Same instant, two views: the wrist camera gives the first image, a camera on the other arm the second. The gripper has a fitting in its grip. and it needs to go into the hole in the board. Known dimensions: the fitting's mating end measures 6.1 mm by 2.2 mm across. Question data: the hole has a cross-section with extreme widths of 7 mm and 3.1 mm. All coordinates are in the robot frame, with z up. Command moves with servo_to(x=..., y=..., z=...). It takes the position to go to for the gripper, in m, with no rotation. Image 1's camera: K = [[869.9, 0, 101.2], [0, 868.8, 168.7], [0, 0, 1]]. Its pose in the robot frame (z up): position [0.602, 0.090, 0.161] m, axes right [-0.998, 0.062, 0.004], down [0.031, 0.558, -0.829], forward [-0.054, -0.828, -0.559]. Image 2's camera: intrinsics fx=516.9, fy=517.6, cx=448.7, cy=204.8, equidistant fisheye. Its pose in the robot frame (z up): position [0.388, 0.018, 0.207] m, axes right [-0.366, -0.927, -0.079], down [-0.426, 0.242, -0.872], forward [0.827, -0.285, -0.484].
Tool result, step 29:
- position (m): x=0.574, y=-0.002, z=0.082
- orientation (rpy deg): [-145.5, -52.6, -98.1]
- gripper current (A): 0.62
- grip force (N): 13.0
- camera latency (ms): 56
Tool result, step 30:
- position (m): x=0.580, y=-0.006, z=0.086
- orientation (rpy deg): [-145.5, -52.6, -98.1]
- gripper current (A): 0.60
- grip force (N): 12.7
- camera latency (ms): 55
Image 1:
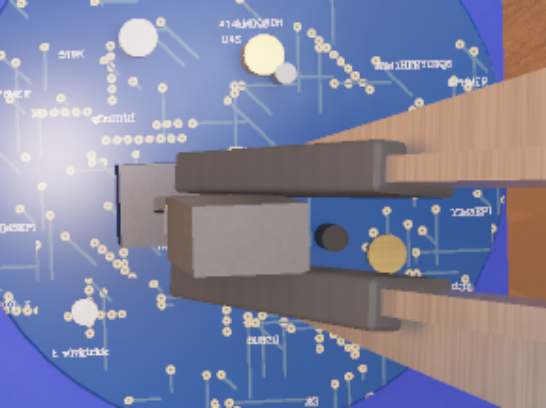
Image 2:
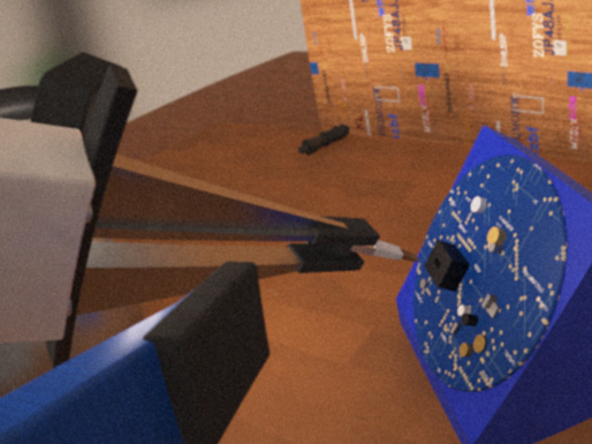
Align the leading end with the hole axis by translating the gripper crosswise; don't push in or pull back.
servo_to(x=0.580, y=-0.006, z=0.086)

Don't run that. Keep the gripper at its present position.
servo_to(x=0.580, y=-0.006, z=0.086)
